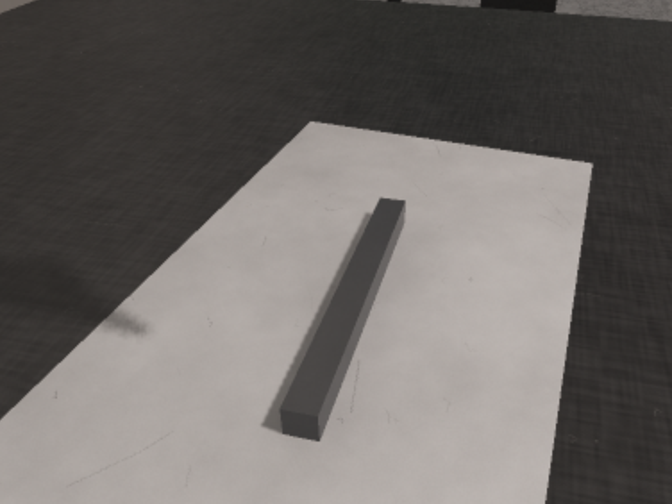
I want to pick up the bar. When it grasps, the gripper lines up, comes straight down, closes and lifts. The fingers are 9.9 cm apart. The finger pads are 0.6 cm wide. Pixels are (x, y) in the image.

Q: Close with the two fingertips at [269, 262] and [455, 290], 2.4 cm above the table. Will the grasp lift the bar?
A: No
